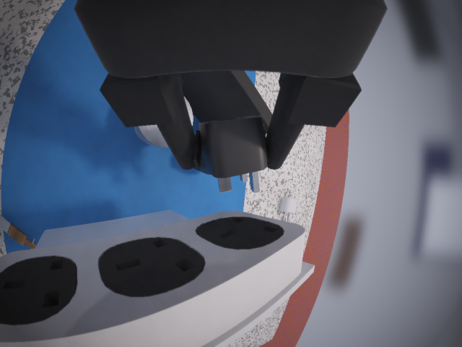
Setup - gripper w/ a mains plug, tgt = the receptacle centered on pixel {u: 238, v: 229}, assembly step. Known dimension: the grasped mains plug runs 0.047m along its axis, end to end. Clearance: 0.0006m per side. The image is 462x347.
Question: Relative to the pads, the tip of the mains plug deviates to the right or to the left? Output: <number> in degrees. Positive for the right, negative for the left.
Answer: 7.4
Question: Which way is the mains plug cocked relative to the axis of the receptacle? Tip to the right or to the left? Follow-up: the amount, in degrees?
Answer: Right, 5.1°
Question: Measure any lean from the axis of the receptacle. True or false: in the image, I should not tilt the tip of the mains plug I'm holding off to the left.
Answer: False
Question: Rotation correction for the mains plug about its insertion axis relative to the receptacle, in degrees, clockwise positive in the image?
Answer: -27.8
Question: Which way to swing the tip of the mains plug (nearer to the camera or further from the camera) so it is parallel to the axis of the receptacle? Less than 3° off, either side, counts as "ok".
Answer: Nearer
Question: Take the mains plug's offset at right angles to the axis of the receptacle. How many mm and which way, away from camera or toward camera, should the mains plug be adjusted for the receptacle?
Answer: 43.1 mm toward the camera.
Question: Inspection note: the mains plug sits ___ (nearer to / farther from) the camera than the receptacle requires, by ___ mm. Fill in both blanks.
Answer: Farther from, 43.1 mm
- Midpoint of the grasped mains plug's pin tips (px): (236,188)
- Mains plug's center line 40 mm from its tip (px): (228,130)
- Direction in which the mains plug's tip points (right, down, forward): [0.13, 0.94, 0.31]
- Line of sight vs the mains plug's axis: 67.9°
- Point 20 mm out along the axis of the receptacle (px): (237,188)
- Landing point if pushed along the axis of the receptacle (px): (236,207)
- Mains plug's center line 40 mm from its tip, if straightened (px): (234,130)
